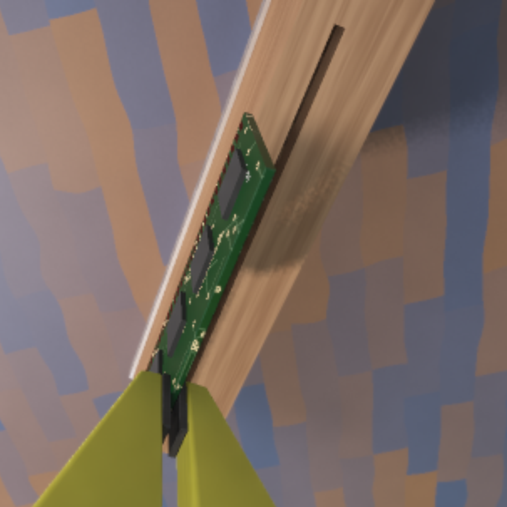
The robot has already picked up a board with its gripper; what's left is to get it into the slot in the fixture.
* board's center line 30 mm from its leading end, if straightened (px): (171, 401)
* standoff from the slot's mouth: 8.1 mm
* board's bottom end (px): (169, 316)
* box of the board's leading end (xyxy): [115, 123, 248, 452]
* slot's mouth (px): (243, 249)

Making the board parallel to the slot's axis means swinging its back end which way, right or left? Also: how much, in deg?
0°
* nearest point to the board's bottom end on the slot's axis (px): (247, 265)
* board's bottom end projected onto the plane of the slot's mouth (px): (169, 298)
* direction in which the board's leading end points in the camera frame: [-0.01, -0.61, 0.79]

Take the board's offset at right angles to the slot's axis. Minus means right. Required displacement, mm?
-17.4 mm

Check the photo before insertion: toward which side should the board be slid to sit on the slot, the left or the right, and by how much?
The right, 17.4 mm

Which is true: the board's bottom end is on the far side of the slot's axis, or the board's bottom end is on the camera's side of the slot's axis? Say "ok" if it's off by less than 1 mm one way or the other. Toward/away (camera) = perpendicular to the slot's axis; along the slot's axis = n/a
far side

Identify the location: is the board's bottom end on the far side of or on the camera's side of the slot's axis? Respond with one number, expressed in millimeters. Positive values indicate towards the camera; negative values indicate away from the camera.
-9.6
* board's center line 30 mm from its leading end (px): (170, 402)
